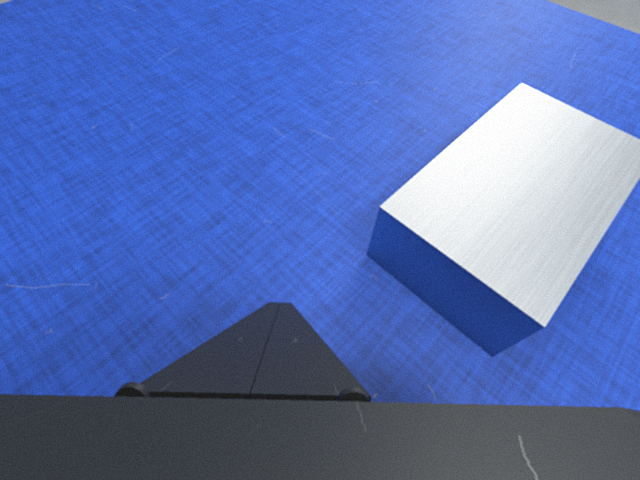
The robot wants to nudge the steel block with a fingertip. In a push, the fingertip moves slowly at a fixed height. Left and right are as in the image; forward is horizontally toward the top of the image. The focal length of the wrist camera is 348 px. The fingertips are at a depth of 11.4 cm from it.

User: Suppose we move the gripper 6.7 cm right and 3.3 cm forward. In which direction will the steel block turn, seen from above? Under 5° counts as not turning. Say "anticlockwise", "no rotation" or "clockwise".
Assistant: no rotation

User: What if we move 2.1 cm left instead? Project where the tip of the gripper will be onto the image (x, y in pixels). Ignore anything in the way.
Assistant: [215, 315]
